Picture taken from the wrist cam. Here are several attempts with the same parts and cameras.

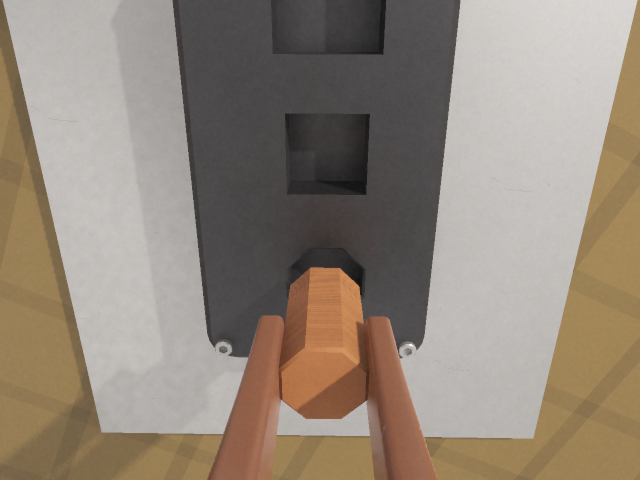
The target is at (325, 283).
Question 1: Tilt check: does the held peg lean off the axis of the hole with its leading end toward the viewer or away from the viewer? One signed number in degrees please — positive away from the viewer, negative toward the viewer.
0
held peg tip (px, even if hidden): (324, 296)
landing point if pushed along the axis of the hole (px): (324, 284)

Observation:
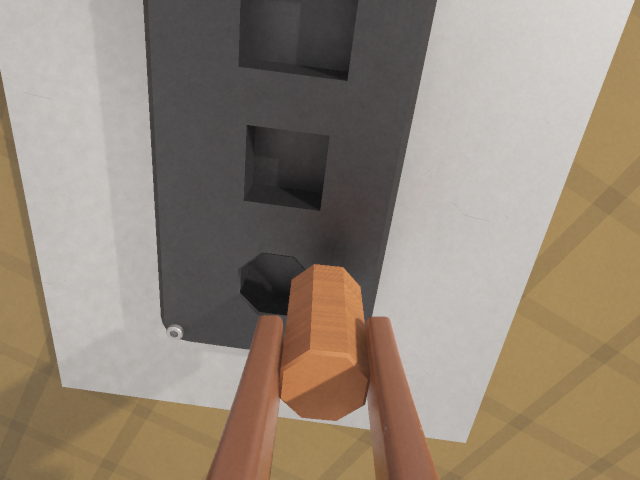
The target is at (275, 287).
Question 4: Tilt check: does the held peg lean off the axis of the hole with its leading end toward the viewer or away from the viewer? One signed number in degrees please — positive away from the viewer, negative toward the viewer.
3
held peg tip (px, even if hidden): (324, 293)
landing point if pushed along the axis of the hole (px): (326, 273)

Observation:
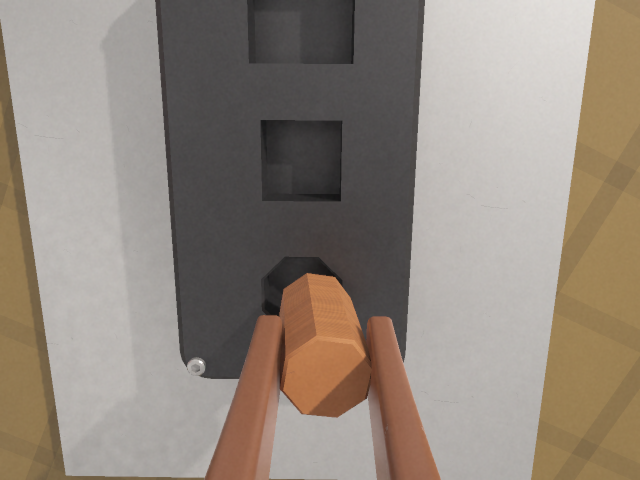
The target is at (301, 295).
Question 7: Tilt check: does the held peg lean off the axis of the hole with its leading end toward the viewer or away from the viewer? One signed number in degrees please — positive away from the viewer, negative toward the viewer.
-2
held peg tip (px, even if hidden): (314, 305)
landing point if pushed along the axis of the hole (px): (315, 300)

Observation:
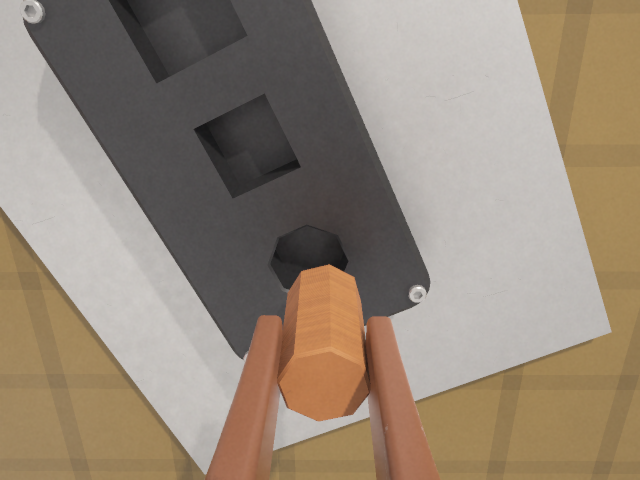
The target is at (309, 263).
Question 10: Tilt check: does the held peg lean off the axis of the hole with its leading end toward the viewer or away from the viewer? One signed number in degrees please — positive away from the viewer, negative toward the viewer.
-2
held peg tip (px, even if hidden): (324, 295)
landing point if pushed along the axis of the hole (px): (324, 276)

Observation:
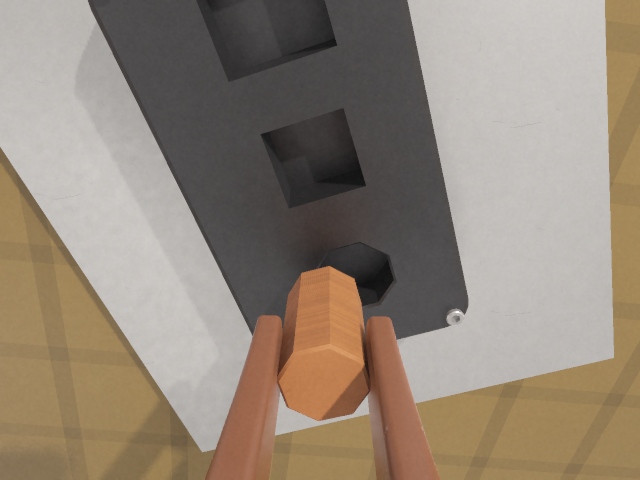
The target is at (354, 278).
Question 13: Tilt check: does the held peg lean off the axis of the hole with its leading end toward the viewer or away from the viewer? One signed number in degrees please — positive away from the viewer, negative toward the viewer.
6
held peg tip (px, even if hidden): (324, 297)
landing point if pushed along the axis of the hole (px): (324, 281)

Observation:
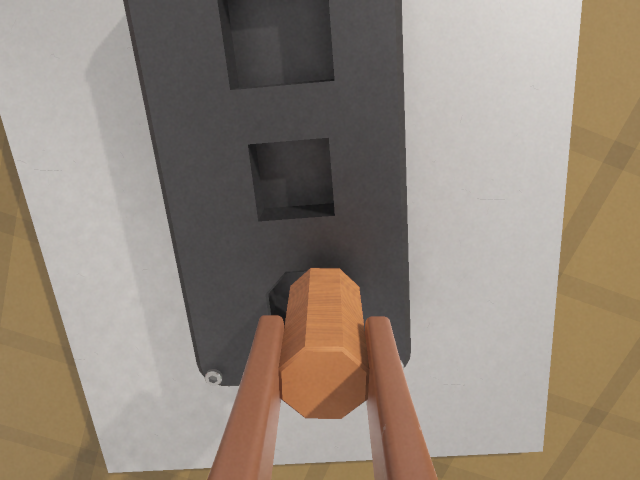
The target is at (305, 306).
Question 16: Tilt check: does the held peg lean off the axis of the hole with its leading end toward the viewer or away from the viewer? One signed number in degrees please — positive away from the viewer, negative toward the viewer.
-3
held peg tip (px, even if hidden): (324, 297)
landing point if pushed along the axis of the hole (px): (325, 286)

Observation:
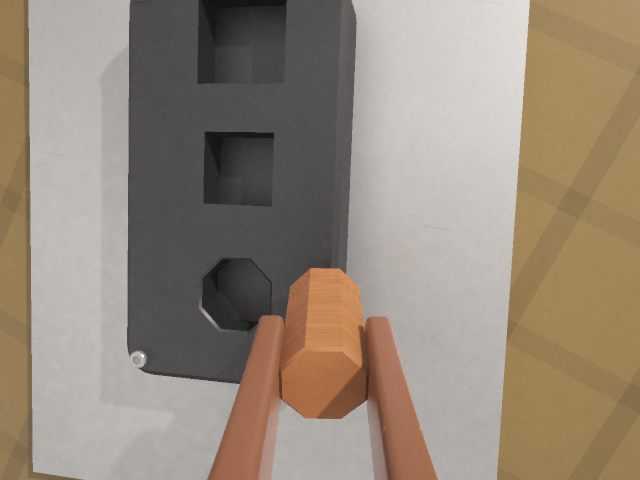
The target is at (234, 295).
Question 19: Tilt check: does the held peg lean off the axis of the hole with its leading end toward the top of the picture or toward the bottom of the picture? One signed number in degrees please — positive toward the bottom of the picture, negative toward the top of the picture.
-19
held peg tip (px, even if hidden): (324, 297)
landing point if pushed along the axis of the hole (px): (328, 293)

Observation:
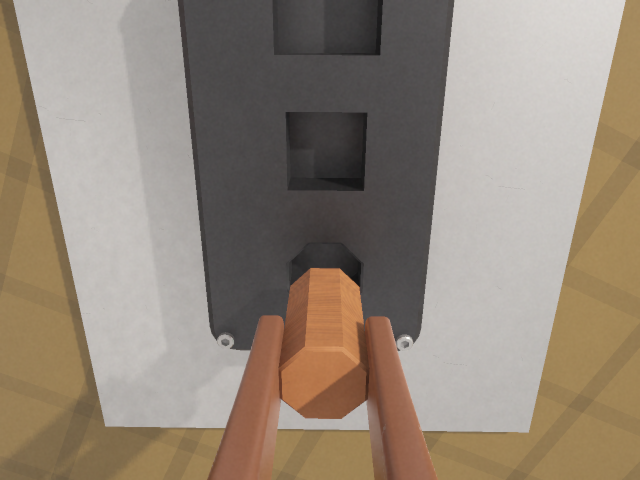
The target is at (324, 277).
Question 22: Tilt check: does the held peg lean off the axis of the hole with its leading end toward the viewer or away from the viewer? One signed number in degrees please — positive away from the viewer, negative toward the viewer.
0
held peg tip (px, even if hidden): (324, 297)
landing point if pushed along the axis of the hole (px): (324, 277)
